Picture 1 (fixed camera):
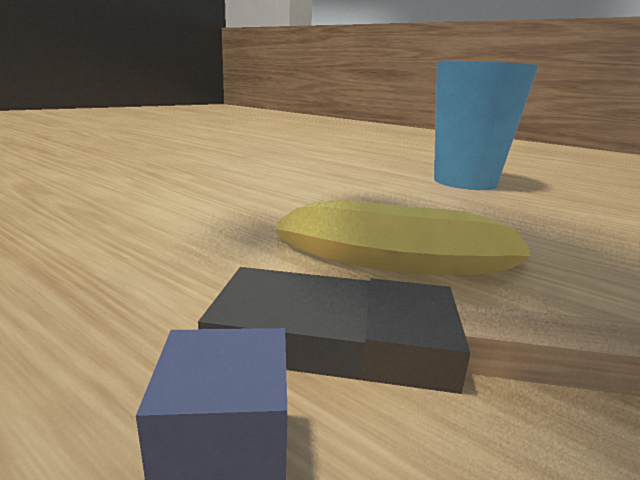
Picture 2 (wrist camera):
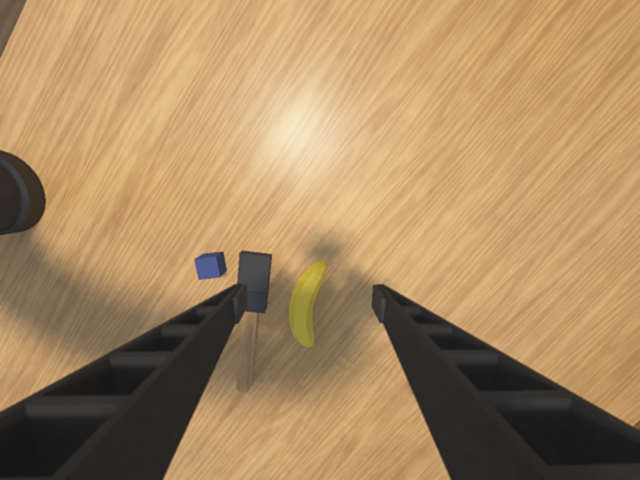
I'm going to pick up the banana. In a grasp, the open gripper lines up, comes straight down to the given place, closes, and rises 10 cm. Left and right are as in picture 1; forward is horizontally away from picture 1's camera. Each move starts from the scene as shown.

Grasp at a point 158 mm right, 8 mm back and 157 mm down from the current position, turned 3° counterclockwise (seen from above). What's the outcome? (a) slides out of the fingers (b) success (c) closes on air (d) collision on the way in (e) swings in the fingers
c

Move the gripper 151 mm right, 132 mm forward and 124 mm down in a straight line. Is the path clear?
No

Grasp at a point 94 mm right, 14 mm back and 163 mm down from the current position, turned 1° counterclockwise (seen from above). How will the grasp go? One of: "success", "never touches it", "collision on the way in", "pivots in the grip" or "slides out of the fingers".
success

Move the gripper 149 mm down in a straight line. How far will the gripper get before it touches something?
All the way
